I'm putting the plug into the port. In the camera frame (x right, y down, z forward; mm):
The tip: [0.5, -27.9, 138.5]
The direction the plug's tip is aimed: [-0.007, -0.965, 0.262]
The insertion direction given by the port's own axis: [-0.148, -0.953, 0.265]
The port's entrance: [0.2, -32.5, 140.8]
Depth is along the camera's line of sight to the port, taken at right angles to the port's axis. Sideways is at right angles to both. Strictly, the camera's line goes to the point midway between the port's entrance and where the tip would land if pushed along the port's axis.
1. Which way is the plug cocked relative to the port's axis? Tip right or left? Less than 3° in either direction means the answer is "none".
right
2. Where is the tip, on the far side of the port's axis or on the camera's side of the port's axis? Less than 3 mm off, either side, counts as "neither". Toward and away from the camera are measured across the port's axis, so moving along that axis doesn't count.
neither
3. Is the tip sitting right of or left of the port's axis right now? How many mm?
left, 0.5 mm
